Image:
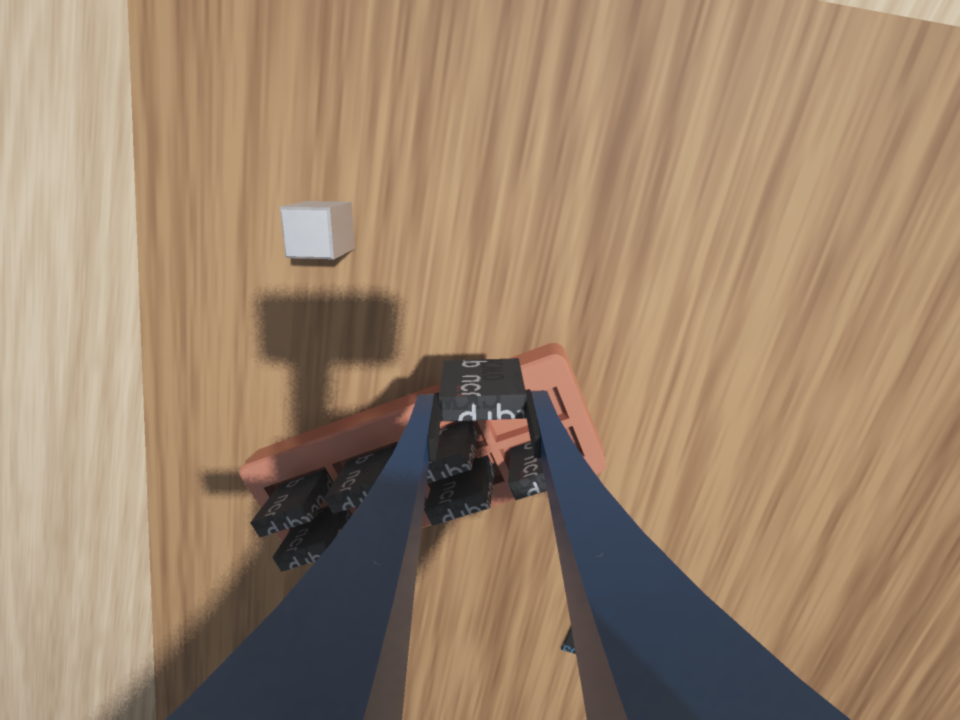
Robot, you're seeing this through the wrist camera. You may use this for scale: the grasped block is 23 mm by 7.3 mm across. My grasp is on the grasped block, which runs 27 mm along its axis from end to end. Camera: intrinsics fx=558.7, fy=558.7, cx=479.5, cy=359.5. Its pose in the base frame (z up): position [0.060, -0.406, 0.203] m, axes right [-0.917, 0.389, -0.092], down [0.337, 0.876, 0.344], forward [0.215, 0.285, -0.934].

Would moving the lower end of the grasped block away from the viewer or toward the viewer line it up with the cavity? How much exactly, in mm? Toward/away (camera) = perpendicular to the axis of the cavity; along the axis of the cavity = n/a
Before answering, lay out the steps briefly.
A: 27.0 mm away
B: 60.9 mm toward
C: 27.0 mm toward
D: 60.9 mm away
Leading end at (481, 369), cavity at (525, 415)
Gap along the axis ≈ 27.9 mm
Pushed straight in, it lands at (488, 341)
Its miss has a component of 68.9 px toward the viewer
Scale that way ≈ 2.55 px/mm
Offset = 68.9 / 2.55 = 27.0 mm
Answer: A
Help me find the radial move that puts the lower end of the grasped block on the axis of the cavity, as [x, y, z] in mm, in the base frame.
[-1.7, 31.7, 0.0]
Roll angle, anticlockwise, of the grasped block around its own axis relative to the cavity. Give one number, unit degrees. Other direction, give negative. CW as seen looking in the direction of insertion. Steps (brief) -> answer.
Across its leading end, its midline runs from (446, 370) to (516, 368)
Matched to the cavity, that would run from (449, 381) to (513, 356)
So it's rolled about 21° clockwise
Answer: -21
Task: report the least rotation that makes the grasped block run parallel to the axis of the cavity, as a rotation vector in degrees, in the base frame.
[4, 5, 0]
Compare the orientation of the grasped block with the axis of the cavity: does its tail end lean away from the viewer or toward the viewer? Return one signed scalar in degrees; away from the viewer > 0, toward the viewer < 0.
1
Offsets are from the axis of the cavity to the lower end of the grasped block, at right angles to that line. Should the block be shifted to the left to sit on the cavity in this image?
No
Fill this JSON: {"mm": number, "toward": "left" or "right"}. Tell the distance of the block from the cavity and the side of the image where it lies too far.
{"mm": 16.6, "toward": "left"}
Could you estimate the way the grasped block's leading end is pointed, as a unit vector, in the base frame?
[0.08, -0.06, -0.99]
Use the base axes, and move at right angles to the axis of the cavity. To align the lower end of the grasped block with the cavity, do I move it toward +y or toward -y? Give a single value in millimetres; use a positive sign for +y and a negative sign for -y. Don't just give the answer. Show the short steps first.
Move to the right ≈ 16.6 mm, along [-0.88, 0.48, 0.00]
Move away from the viewer ≈ 27.1 mm, along [0.48, 0.88, 0.00]
y: 16.6 × 0.48 + 27.1 × 0.88 = 31.8 mm
Answer: 31.8
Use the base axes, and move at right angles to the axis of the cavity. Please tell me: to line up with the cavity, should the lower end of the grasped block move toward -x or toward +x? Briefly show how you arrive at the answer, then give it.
Move to the right ≈ 16.6 mm, along [-0.88, 0.48, 0.00]
Move away from the viewer ≈ 27.1 mm, along [0.48, 0.88, 0.00]
x: 16.6 × -0.88 + 27.1 × 0.48 = -1.6 mm
Answer: -x
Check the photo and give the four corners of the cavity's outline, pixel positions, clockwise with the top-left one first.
(482, 412), (556, 386), (569, 418), (496, 442)
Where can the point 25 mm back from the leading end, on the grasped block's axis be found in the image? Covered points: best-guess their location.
(482, 405)
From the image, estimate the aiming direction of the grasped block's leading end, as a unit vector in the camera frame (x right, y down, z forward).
[-0.01, -0.37, 0.93]
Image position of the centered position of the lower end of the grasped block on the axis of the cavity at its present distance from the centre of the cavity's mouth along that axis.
(524, 452)
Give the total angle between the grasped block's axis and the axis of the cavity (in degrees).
6°
